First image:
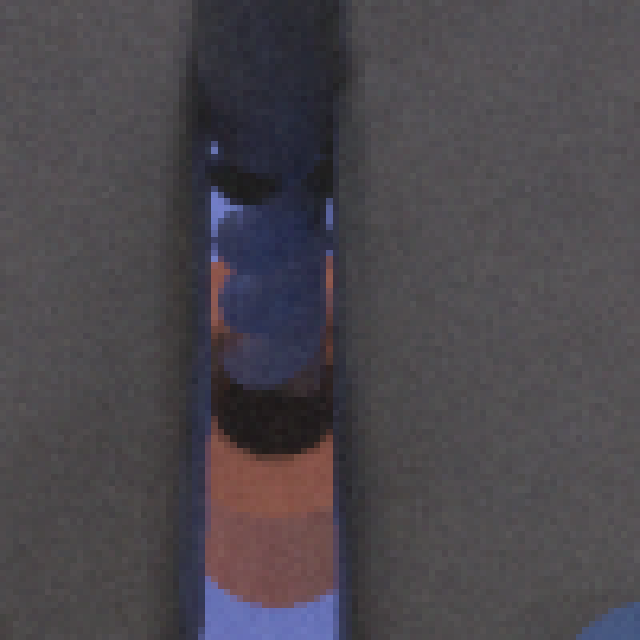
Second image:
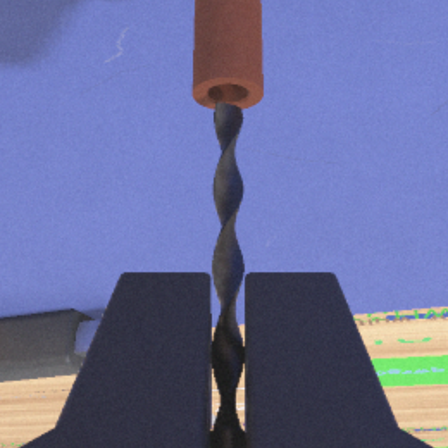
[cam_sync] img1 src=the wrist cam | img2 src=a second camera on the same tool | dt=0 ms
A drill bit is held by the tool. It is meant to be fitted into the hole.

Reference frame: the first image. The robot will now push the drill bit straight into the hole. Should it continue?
Yes. It's lined up and straight, so push it straight in.
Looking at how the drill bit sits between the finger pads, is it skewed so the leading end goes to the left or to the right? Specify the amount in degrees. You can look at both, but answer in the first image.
0°
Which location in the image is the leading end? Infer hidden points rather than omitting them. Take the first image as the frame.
(273, 361)
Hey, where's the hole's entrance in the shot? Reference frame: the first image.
(276, 377)
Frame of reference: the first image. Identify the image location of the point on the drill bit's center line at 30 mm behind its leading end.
(270, 104)
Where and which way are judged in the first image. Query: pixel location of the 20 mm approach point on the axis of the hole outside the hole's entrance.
(273, 227)
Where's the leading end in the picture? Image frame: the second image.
(228, 106)
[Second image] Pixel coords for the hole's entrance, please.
(227, 94)
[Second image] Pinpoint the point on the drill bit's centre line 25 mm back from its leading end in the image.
(228, 368)
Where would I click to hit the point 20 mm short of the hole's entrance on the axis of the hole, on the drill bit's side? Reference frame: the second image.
(227, 293)
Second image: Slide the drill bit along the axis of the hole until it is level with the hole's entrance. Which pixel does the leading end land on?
(228, 95)
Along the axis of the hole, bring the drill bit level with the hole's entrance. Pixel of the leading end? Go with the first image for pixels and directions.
(274, 369)
